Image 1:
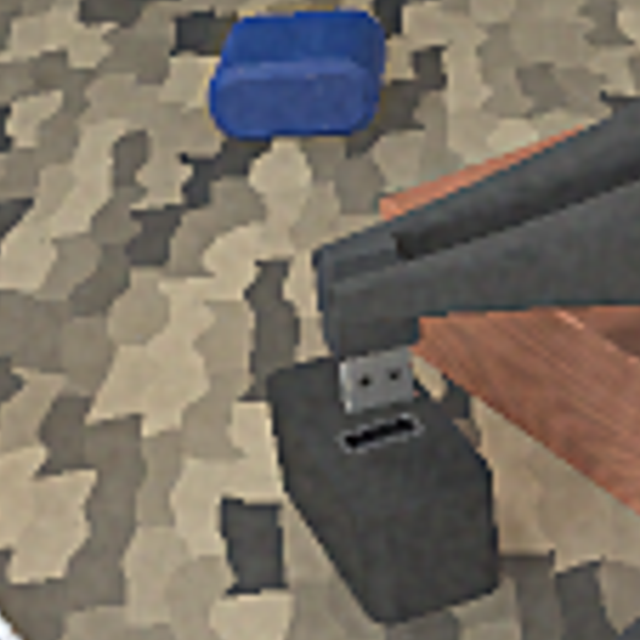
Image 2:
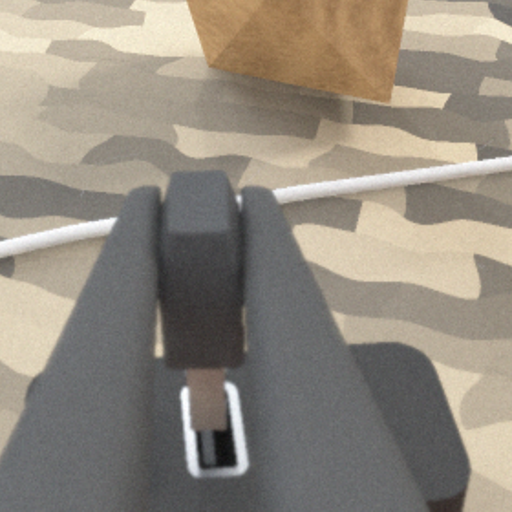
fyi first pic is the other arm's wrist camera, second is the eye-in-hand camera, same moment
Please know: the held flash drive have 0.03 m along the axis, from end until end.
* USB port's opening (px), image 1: (380, 433)
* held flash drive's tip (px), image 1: (379, 399)
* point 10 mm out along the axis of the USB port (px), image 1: (373, 385)
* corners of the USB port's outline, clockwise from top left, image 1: (341, 436), (407, 417), (418, 430), (351, 450)
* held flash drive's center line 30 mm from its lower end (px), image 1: (361, 246)
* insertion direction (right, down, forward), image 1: [0.09, 0.78, 0.62]
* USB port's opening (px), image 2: (213, 427)
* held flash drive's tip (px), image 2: (208, 392)
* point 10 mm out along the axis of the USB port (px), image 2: (214, 373)
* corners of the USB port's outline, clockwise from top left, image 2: (190, 391), (228, 388), (239, 467), (197, 470)
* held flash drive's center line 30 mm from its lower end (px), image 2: (198, 202)
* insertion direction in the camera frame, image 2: [0.00, 0.86, 0.51]
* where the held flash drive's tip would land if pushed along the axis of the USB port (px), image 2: (207, 431)
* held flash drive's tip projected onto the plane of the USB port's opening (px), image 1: (384, 434)
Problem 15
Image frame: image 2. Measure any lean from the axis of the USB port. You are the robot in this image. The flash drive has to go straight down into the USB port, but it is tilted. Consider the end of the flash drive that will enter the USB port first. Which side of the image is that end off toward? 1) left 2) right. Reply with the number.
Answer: 2
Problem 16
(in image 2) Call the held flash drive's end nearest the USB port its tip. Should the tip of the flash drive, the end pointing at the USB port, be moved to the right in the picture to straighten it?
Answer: No
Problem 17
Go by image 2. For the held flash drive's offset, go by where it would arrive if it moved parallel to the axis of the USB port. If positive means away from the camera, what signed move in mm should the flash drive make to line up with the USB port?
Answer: +0.6 mm
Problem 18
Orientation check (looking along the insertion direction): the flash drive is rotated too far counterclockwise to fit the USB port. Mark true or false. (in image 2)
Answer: False
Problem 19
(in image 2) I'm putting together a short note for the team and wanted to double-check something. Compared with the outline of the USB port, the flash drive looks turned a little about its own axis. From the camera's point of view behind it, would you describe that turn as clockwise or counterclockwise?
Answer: Clockwise
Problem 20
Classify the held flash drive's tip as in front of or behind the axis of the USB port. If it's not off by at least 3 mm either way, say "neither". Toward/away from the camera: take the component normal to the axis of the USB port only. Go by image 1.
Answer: neither
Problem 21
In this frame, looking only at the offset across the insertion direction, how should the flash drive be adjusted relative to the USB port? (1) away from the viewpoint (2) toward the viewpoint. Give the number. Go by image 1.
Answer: 1
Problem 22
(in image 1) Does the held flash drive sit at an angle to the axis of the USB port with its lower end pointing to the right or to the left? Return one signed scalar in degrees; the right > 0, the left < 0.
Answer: -0.8
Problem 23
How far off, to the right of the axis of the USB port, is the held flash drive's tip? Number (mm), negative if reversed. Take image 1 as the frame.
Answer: 0.8
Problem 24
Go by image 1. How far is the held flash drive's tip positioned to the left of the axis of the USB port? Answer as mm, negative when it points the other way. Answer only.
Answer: -0.8
